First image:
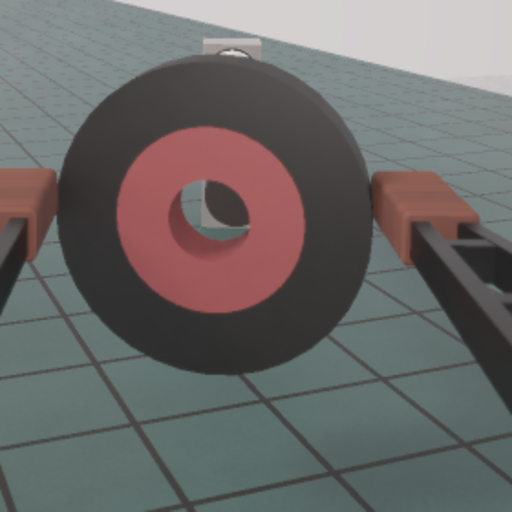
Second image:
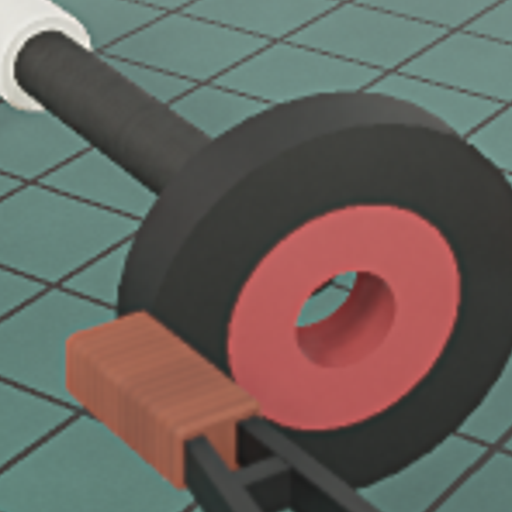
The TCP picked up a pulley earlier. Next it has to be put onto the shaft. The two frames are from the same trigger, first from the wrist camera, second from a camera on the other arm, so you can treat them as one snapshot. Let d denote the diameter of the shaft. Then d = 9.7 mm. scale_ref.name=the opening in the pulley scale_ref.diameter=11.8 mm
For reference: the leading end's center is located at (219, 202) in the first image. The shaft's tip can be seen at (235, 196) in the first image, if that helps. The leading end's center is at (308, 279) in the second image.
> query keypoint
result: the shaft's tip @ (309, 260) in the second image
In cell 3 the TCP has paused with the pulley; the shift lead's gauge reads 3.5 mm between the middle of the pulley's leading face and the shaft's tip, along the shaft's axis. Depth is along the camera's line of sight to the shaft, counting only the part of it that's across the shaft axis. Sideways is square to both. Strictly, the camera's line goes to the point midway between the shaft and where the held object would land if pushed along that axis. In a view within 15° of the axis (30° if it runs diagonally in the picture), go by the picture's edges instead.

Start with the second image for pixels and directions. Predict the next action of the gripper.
Swing the pulley's back end 6.2 degrees toward the top of the picture and 6.1 degrees away from the viewer, pivoting on its leading end. Move the pulley 1.8 mm toward the top of the picture and 1.8 mm away from the viewer. Then slide it straight on.
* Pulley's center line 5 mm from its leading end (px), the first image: (213, 211)
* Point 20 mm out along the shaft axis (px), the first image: (237, 237)
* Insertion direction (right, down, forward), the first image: [0.07, -0.09, 0.99]
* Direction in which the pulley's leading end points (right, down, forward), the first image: [0.22, -0.09, 0.97]
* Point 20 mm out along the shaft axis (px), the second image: (416, 340)
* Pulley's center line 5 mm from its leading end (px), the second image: (328, 300)
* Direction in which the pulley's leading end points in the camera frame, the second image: [-0.39, -0.42, 0.82]
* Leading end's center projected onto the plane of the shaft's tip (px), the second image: (290, 265)
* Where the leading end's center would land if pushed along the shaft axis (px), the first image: (219, 195)
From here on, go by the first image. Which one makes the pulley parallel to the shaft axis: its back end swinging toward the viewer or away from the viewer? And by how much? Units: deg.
Toward, 0.1 degrees
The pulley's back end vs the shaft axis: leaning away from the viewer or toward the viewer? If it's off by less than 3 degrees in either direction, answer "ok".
ok
